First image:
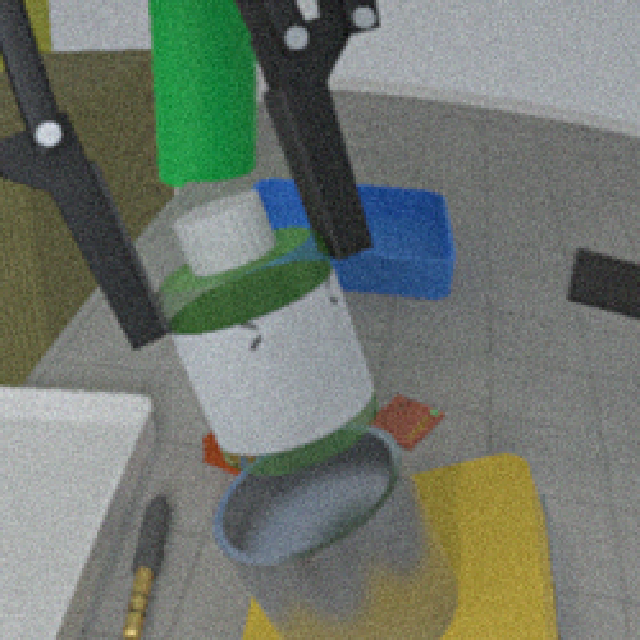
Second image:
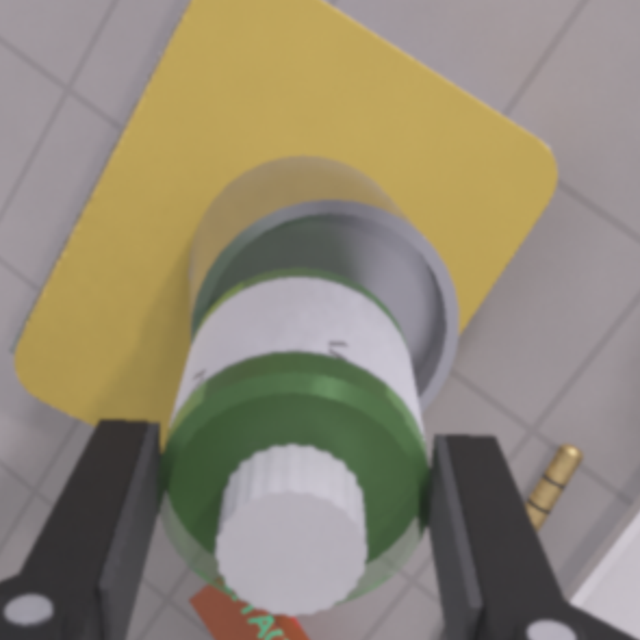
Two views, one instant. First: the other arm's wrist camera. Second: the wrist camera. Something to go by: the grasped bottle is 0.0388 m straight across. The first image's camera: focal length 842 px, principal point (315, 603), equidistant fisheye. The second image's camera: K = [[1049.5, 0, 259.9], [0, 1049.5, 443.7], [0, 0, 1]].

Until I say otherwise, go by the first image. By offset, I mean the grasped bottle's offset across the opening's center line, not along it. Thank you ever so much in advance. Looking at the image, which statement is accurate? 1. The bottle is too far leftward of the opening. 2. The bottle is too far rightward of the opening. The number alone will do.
2

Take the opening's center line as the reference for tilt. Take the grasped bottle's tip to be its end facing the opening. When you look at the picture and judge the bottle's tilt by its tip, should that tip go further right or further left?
The tip should go further right.

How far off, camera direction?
2.7 mm too far from the camera.

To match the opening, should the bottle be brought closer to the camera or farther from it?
Closer

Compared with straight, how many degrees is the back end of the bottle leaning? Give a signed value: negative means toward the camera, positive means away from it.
+4°

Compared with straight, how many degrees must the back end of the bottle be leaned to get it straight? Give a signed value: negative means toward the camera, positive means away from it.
-4°

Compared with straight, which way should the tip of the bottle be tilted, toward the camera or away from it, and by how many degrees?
Away from the camera, 4°
